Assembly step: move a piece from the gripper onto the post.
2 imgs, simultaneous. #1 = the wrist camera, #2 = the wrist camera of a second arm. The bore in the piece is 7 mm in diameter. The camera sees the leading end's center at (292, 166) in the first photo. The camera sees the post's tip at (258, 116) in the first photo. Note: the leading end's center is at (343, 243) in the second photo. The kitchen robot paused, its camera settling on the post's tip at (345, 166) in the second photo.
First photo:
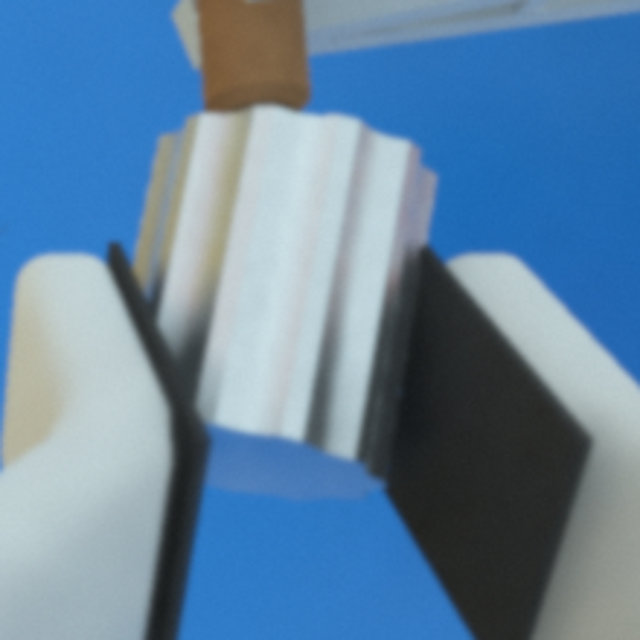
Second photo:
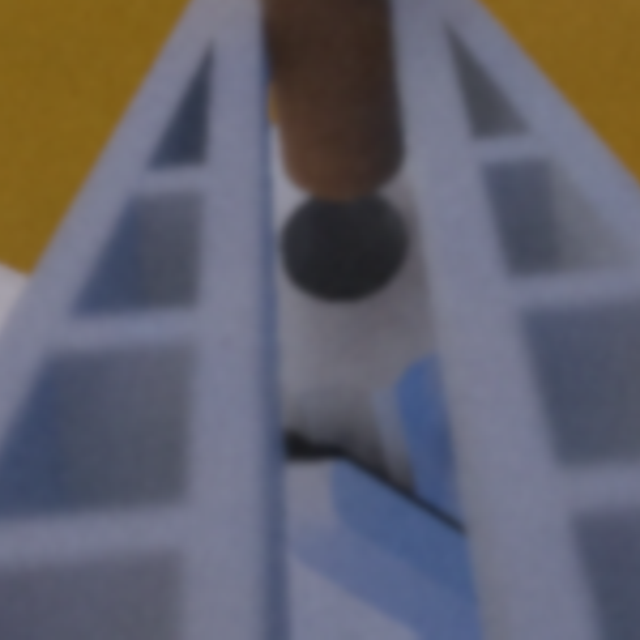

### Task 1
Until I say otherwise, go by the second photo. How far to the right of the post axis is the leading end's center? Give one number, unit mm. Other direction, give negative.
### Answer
-0.6
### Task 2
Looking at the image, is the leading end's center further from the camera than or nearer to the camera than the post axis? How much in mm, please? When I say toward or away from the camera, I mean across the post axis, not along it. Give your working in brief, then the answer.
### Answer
The second photo: leading end at (343, 243), post at (345, 166)
The first photo: leading end at (292, 166), post at (258, 116)
Let g be the gap along the axis, d the offset away from the second photo's camera, and s the offset to the right in the second photo
s ≈ -0.6 mm
In the second photo it looks 3.9 mm out along the axis: 0.74 g - 0.67 d = 3.9
In the first photo it looks 1.9 mm across the axis (right is positive): -0.91 d - 0.41 s = 1.9
Solving: g = 3.6 mm, d = -1.8 mm
=> nearer, 1.8 mm
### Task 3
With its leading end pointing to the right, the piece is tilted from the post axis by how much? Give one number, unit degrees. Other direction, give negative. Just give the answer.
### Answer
-3
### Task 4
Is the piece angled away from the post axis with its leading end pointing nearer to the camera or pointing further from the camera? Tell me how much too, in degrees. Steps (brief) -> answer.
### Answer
Leading end at (343, 243)
10 mm back along its center line: (364, 341)
If it were straight, that would be at (360, 379)
The difference has a component of 33.0 px further from the camera
At about 13.87 px/mm, that's 33.0 / 13.87 = 2.4 mm
Its back end leans asin(2.4 / 10) = 14° that way, so its leading end points nearer to the camera
=> nearer, 14 degrees
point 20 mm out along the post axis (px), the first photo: (281, 415)
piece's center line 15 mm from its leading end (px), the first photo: (250, 387)
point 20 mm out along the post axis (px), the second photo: (379, 434)
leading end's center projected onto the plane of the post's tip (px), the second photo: (336, 191)
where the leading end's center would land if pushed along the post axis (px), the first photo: (288, 113)
